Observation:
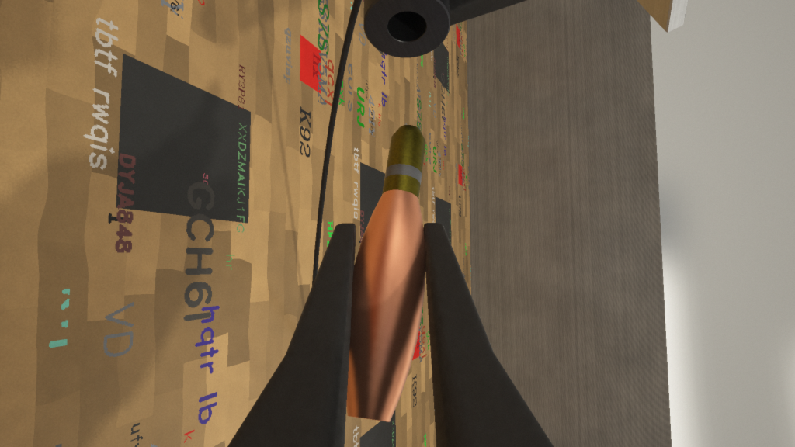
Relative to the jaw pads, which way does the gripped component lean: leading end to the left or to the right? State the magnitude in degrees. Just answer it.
8° right
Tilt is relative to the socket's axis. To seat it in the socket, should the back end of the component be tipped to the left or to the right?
right
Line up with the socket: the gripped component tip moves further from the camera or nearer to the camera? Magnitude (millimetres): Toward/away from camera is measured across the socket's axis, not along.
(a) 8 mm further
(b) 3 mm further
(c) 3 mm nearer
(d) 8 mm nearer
d
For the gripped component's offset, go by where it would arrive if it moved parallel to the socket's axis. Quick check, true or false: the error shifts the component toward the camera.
False
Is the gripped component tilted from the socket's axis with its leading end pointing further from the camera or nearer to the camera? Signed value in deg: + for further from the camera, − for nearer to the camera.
-1
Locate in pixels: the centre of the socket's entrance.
[406, 27]
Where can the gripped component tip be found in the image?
[409, 131]
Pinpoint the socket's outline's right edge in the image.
[426, 26]
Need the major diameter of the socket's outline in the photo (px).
38
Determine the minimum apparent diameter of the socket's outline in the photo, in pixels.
30
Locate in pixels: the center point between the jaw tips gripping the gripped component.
[389, 229]
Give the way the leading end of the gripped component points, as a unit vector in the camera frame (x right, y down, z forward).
[0.13, -0.91, 0.39]
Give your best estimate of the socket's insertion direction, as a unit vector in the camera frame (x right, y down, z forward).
[-0.01, -0.91, 0.41]
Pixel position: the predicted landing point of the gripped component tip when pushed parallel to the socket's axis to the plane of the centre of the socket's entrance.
[407, 51]
